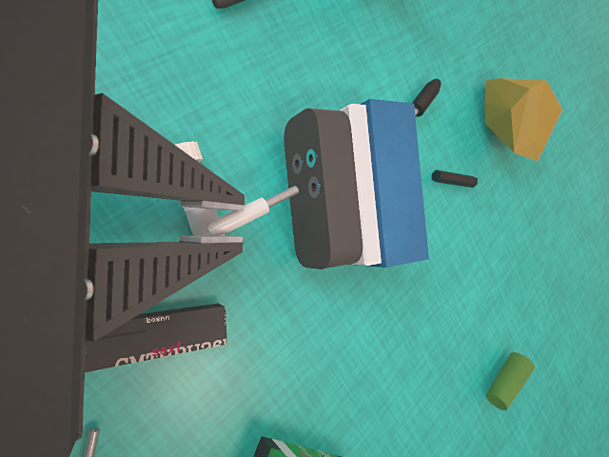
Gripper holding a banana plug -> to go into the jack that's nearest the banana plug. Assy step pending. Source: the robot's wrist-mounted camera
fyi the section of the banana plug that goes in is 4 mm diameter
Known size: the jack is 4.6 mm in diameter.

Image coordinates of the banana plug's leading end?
(297, 189)

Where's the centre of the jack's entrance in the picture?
(313, 187)

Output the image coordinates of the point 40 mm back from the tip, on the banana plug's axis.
(221, 226)

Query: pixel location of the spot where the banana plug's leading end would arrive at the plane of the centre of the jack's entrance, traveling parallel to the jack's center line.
(313, 188)

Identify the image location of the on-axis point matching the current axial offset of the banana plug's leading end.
(297, 188)

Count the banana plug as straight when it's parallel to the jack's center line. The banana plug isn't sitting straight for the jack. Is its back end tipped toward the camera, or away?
Away

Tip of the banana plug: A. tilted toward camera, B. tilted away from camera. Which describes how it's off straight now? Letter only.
A

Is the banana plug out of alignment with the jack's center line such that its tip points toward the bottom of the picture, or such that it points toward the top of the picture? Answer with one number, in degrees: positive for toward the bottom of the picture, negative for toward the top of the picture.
-21

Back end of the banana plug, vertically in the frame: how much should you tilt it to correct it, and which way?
21°, up

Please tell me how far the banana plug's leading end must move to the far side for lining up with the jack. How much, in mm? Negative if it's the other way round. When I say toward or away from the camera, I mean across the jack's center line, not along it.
-0.3
